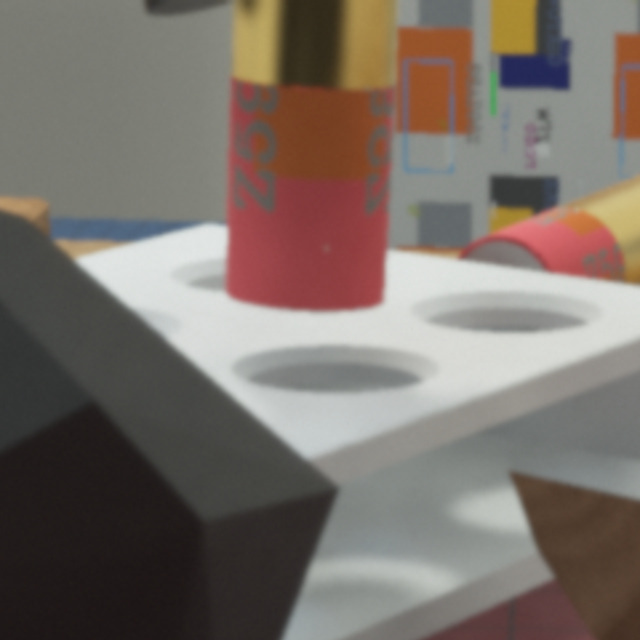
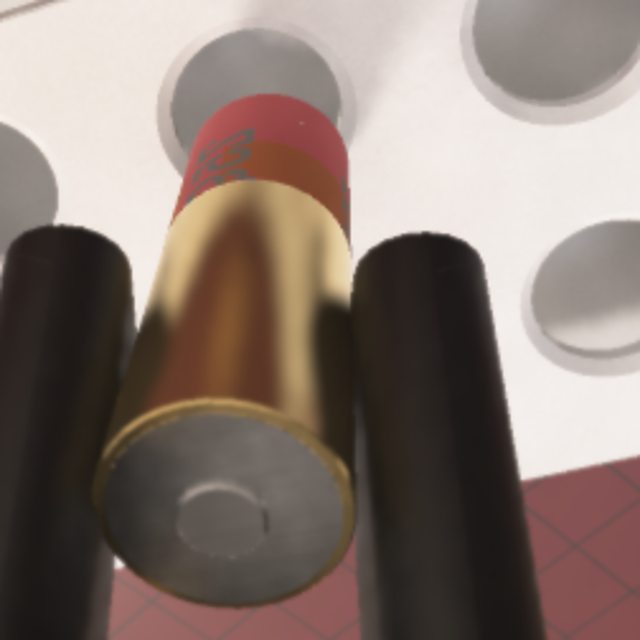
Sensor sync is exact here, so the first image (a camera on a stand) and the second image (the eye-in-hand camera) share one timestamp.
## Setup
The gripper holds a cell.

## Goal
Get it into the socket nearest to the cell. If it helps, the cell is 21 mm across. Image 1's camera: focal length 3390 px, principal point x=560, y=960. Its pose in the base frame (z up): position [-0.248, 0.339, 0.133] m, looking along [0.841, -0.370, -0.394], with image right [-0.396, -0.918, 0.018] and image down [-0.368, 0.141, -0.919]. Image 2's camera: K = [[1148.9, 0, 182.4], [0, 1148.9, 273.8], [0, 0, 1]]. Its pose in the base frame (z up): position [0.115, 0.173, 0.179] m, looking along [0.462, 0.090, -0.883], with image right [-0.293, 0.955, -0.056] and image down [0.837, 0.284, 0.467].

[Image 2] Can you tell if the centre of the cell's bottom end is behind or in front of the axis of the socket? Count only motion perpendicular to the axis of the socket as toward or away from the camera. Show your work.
Image 2: tip at x=269, y=168, socket at x=256, y=116
Image 1: tip at x=305, y=299, socket at x=335, y=368
Let g be the gap along the axis, d the offset away from image 2's camera, and s the offset to the right in image 2
s ≈ 1.7 mm
In image 2 it looks 6.8 mm out along the axis: 0.34 g + 0.94 d - 0.01 s = 6.8
In image 1 it looks 8.8 mm out along the axis: 0.97 g + 0.18 d - 0.15 s = 8.8
Solving: g = 8.6 mm, d = 4.2 mm
Answer: behind
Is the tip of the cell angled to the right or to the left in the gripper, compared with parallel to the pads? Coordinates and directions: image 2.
right
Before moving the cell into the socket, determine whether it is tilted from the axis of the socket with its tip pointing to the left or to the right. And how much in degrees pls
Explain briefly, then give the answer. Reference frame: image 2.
Tip at x=269, y=168
50 mm back along its center line: x=241, y=374
If it were straight, that would be at x=274, y=374
The difference has a component of 33.5 px to the left
At about 10.67 px/mm, that's 33.5 / 10.67 = 3.1 mm
Its back end leans asin(3.1 / 50) = 4° that way, so its tip points to the right
Answer: right, 4 degrees
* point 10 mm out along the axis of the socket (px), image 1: x=335, y=292
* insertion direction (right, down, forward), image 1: [-0.02, 0.92, 0.39]
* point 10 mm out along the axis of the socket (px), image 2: x=256, y=143
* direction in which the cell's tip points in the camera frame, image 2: [0.12, -0.47, 0.88]
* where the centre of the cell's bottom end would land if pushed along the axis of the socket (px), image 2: x=268, y=144
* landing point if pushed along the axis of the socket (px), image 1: x=305, y=364
